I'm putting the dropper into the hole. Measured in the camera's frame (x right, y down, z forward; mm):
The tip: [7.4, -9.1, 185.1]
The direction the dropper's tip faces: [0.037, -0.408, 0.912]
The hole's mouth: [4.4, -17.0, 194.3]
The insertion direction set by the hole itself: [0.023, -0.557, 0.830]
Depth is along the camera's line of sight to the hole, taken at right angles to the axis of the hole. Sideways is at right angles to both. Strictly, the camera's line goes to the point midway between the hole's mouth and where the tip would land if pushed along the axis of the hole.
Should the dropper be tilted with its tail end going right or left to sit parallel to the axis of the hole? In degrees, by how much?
right, 1°
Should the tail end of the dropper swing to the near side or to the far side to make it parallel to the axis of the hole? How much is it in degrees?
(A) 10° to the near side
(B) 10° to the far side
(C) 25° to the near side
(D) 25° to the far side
B
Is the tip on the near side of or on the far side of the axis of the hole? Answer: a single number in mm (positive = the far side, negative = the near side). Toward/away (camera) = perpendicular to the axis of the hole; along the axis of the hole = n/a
2
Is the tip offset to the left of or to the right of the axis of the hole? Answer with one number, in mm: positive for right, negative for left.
3
